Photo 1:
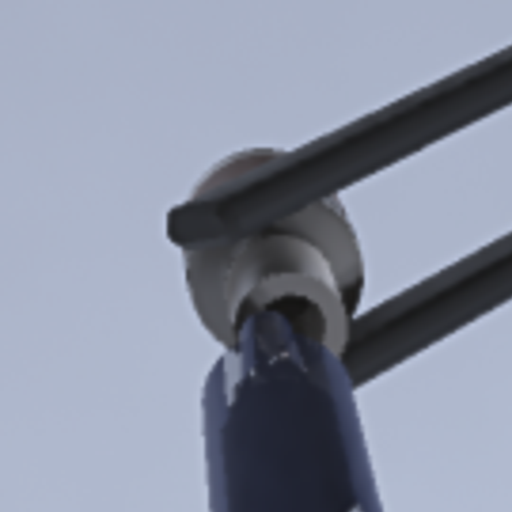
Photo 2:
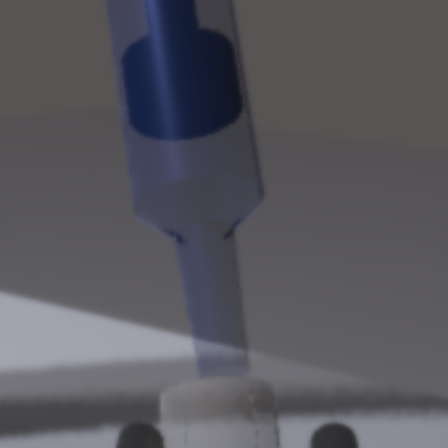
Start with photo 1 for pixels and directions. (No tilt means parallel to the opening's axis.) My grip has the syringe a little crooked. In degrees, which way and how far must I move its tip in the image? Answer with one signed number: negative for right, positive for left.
2°

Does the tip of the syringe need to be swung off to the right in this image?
No.

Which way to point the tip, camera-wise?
Away from the camera.

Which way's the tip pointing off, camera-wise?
Toward the camera.

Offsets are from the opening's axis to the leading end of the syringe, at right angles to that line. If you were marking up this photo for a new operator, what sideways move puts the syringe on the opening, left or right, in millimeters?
Right, 2 mm
